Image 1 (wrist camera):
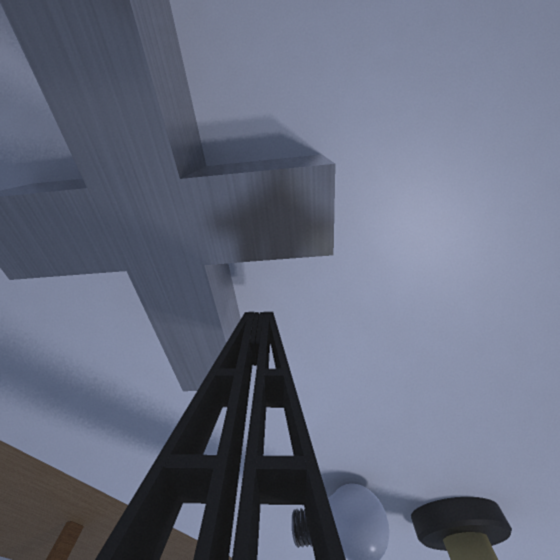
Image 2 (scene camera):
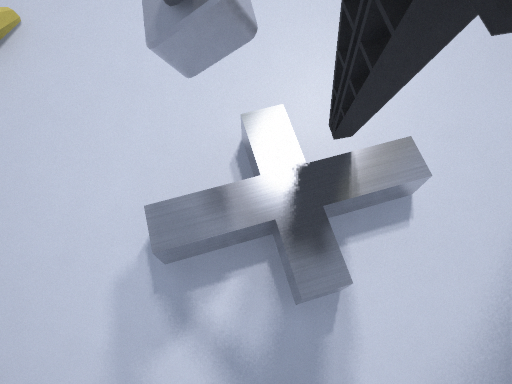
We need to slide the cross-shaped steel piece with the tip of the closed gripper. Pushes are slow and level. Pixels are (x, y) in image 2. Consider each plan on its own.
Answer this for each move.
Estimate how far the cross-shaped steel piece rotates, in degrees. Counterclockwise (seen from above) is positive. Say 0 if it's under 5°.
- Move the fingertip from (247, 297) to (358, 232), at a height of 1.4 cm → 38
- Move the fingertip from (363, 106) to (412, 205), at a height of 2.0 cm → -28
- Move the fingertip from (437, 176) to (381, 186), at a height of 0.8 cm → 0
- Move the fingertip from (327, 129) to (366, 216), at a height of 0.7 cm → -30
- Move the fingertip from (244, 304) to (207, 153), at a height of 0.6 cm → -47
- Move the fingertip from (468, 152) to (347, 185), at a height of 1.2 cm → 0
